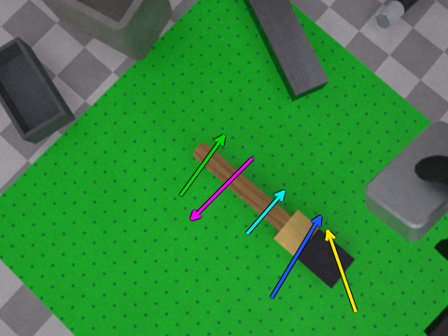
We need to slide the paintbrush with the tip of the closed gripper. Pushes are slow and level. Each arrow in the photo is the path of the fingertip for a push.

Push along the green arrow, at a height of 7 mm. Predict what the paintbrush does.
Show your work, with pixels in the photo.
The push goes from (181, 194) to (223, 136).
In the photo, it goes mostly up.
The center of mass is at (279, 218).
The push's line passes left of the center of mass.
Pushing up, left of the center of mass, turns it clockwise.
Answer: It slides, and turns clockwise by about 20° (seen from above).
